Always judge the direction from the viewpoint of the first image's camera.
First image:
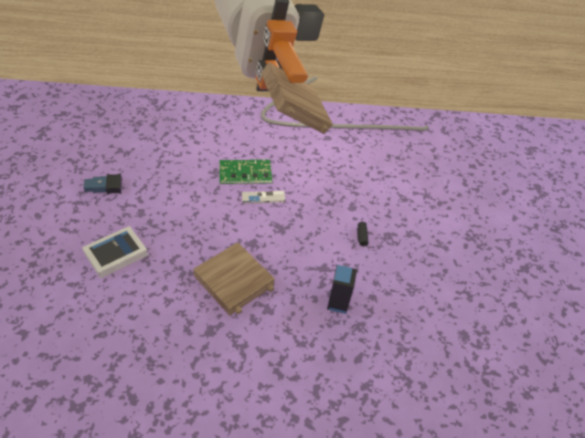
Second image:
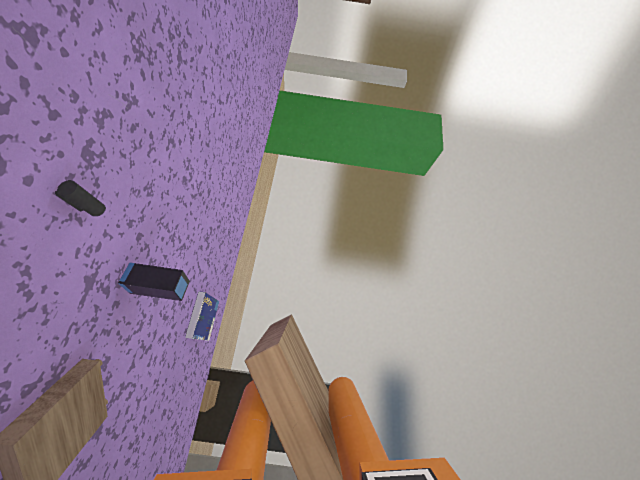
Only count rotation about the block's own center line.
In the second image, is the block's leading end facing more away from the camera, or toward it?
away
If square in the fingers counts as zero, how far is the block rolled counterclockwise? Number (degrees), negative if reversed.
-26.4
